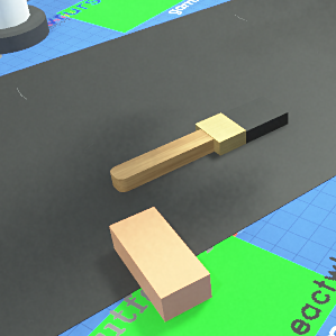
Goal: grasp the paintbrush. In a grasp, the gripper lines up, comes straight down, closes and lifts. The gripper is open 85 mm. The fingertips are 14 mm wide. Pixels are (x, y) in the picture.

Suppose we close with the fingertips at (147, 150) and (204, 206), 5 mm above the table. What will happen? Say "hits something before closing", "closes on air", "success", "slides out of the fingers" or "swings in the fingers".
success
